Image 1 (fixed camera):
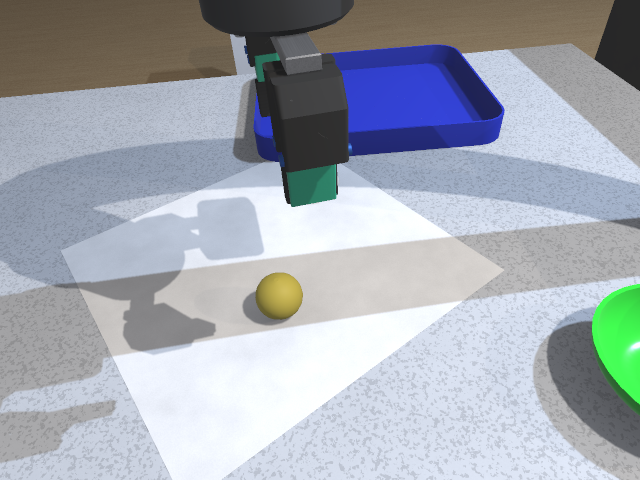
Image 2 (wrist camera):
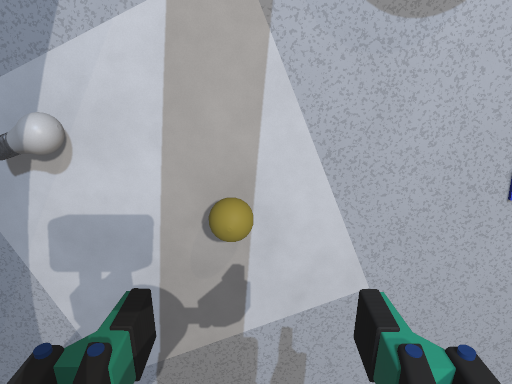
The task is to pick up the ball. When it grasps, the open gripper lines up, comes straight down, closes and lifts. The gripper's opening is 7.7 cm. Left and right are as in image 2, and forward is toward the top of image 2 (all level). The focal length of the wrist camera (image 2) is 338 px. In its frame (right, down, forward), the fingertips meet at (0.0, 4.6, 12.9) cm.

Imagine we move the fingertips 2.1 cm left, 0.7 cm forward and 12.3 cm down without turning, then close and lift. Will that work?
No

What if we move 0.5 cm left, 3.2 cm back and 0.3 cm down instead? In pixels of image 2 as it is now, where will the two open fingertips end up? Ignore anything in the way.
(152, 370) and (334, 371)

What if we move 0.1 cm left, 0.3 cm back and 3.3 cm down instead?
(173, 271) and (334, 272)

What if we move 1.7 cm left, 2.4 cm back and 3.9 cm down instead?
(146, 300) and (296, 301)

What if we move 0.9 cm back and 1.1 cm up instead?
(147, 356) and (361, 356)
